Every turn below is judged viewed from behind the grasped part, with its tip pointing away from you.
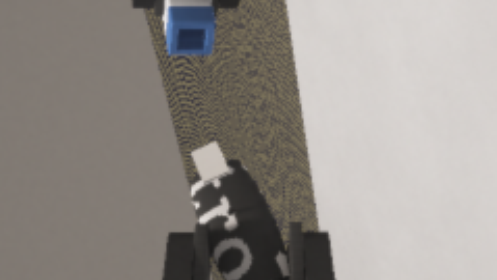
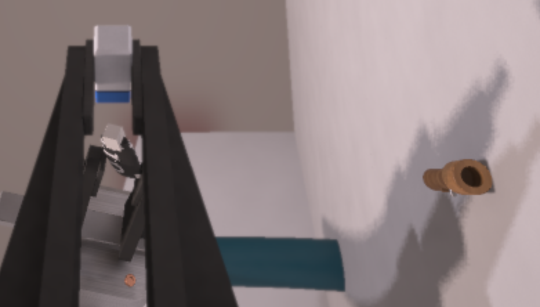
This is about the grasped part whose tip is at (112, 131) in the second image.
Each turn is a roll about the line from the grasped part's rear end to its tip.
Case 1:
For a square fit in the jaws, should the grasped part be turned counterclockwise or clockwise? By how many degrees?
clockwise, 13°
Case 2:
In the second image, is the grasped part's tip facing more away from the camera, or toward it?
toward
